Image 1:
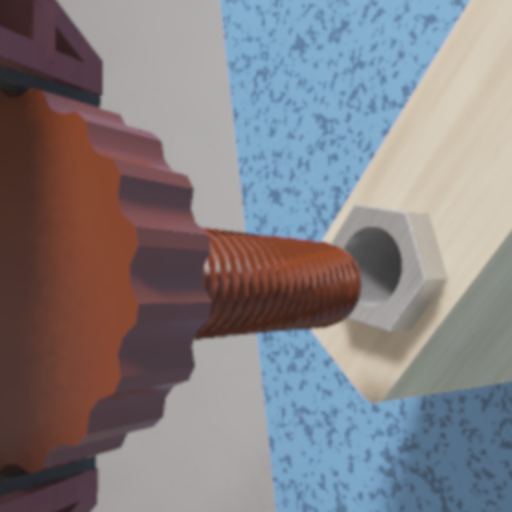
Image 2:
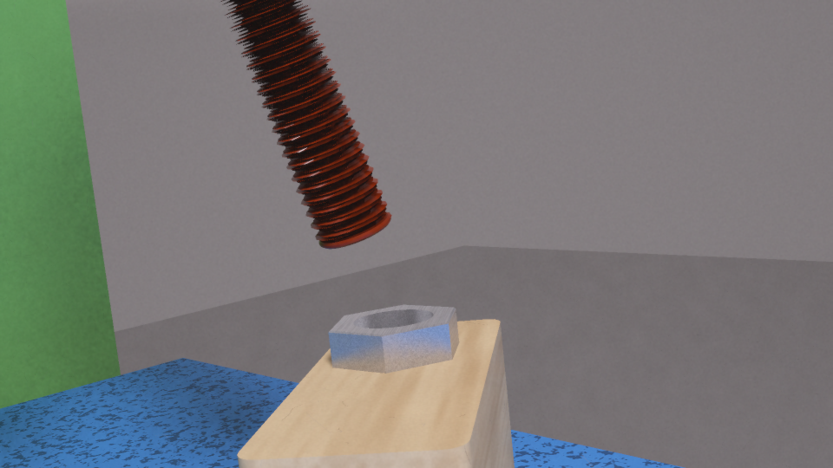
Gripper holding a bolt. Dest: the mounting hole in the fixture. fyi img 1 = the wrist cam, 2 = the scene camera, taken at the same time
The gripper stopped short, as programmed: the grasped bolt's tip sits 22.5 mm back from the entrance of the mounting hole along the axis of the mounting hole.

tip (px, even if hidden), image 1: [323, 284]
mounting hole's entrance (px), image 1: [370, 265]
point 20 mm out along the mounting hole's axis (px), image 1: [315, 264]
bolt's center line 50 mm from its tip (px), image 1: [194, 282]
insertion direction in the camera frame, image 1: [0.75, 0.02, 0.66]
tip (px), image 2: [356, 232]
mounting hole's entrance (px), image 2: [393, 318]
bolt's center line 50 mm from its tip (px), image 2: [280, 43]
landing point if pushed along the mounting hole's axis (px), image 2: [366, 320]
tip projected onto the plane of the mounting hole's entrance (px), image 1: [386, 285]

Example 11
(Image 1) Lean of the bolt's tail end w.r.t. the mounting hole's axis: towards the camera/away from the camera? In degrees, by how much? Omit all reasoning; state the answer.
towards, 17°

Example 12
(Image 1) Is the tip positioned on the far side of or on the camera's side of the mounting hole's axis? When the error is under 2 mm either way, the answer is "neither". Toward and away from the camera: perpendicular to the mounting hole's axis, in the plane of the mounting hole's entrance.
camera's side

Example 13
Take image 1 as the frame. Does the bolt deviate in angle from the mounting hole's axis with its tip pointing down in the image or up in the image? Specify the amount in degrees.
down, 1°

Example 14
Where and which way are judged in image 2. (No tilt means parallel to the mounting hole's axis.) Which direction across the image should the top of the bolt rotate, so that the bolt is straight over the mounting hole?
Right

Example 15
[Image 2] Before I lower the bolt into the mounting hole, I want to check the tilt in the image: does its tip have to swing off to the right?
No

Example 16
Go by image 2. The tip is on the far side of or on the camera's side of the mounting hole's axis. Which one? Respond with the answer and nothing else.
far side
